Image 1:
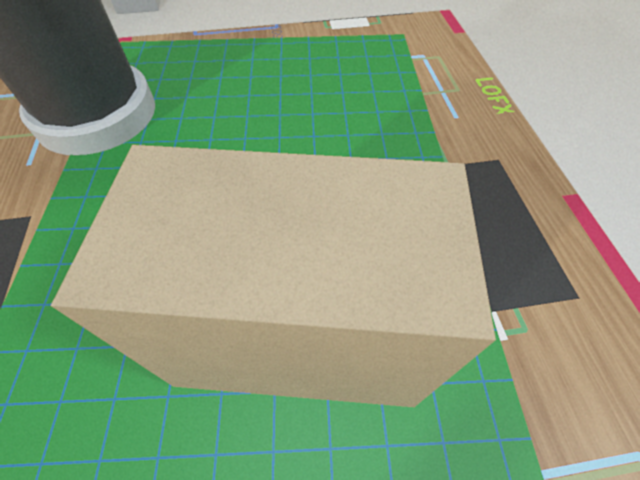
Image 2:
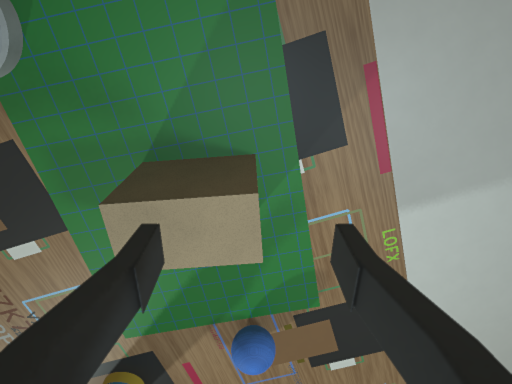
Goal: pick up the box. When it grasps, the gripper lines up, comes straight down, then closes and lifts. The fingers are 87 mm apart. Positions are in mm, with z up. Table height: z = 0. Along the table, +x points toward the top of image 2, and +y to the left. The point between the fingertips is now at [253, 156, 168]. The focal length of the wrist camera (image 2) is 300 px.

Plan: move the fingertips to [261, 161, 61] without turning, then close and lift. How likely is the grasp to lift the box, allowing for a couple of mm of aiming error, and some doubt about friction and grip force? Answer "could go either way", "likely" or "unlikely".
unlikely

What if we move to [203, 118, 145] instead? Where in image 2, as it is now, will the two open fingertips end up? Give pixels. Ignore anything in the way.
[241, 288] and [374, 287]

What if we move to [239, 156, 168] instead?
[165, 265] and [330, 264]
